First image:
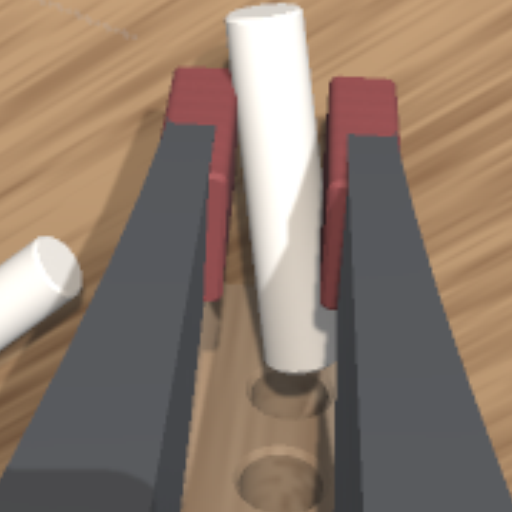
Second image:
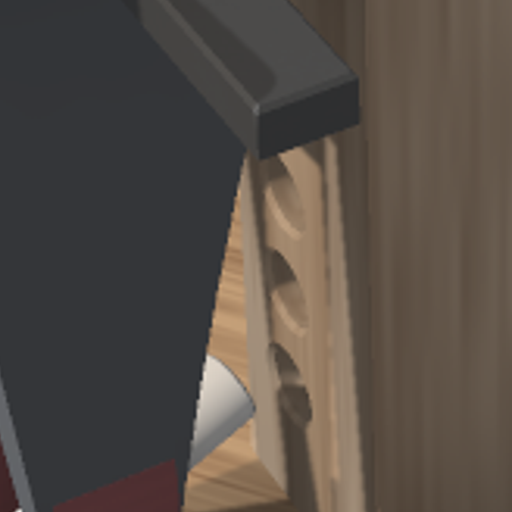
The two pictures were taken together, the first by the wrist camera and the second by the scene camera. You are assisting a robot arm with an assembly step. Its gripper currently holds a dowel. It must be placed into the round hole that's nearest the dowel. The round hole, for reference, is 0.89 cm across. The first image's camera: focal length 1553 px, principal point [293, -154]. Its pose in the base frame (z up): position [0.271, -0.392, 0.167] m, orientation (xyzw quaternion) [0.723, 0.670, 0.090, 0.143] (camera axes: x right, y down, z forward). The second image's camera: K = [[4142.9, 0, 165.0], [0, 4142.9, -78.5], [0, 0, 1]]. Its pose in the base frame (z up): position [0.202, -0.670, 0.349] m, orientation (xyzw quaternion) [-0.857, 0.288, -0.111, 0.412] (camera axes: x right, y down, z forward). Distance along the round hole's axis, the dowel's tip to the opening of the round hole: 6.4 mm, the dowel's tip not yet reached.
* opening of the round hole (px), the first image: [290, 389]
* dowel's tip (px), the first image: [304, 358]
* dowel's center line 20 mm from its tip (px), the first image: [283, 185]
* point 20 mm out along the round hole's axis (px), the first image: [300, 241]
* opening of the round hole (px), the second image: [289, 385]
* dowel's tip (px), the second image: [231, 383]
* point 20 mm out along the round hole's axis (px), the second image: [127, 452]
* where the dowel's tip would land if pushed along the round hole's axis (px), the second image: [282, 361]
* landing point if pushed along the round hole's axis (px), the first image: [300, 405]
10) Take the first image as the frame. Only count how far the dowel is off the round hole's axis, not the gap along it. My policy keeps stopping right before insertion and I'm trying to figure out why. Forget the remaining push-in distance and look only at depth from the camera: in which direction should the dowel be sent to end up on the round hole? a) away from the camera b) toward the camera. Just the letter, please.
a
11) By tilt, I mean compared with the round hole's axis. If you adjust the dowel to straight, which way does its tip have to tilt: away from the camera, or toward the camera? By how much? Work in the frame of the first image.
Away from the camera, 14 degrees
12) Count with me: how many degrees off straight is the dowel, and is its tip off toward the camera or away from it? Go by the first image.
14 degrees, toward the camera.
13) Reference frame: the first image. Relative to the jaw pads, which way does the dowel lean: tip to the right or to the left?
right
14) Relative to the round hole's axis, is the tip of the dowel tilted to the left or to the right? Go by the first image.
right
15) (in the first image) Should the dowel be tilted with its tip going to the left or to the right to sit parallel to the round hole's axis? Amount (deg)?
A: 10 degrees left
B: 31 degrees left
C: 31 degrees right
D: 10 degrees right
A
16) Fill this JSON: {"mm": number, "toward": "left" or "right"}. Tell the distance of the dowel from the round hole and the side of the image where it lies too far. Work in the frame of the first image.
{"mm": 1.3, "toward": "right"}
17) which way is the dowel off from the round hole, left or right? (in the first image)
right
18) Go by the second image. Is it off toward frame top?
Yes
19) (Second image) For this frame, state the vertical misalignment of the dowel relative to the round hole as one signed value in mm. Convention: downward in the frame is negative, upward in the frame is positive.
+2.7 mm
